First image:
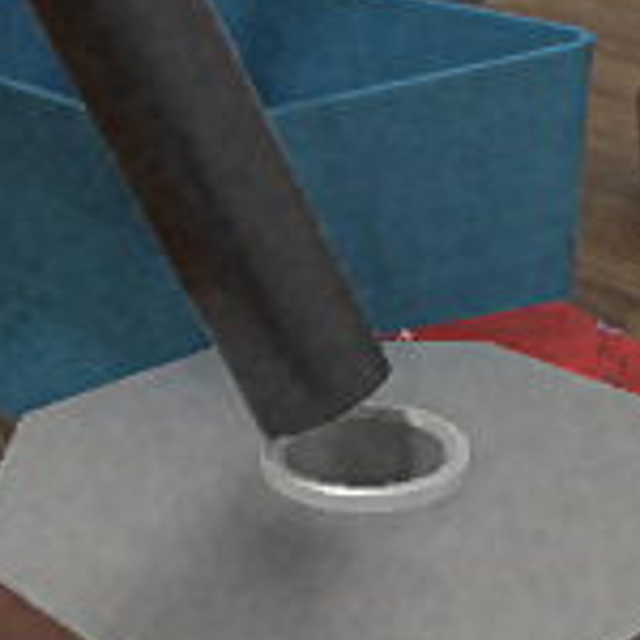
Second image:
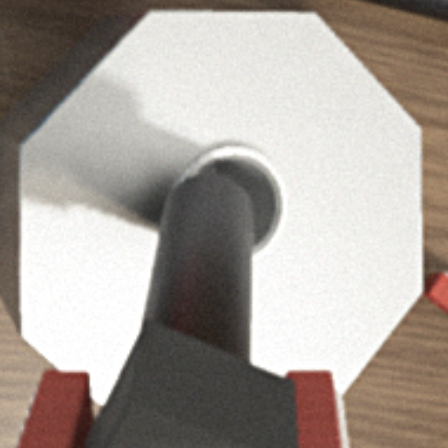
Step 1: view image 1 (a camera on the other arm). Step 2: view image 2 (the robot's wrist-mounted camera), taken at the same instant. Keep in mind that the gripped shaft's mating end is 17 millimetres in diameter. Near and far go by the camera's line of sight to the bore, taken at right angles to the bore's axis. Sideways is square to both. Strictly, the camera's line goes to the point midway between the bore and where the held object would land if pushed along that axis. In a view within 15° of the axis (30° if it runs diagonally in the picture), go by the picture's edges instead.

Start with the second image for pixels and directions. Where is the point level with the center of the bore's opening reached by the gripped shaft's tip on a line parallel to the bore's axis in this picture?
[202, 212]
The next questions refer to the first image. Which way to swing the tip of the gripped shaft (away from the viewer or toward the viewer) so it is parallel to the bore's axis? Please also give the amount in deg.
Away, 4°
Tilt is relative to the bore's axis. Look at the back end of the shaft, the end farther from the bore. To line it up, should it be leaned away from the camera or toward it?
Toward it
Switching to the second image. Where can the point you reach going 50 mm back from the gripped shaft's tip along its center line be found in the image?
[191, 371]
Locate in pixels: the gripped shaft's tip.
[208, 215]
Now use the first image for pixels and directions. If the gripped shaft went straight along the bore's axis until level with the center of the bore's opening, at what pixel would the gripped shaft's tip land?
[325, 428]
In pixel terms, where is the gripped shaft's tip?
[325, 398]
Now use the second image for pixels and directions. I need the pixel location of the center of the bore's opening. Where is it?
[232, 208]
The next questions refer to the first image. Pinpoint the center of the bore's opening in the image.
[364, 444]
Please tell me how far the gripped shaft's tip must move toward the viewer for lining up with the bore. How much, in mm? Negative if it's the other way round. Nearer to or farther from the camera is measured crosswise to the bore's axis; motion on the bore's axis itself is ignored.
4.2
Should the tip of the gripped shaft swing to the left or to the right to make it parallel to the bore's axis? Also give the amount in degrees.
Left, 26°
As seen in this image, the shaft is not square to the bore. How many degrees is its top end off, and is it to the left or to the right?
26 degrees, to the left
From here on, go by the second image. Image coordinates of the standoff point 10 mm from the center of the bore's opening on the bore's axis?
[251, 216]
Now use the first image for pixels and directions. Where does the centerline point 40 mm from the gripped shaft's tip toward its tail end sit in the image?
[158, 77]
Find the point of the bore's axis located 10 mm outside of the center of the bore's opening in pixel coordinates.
[365, 363]
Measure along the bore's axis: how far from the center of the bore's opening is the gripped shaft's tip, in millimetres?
3.9 mm
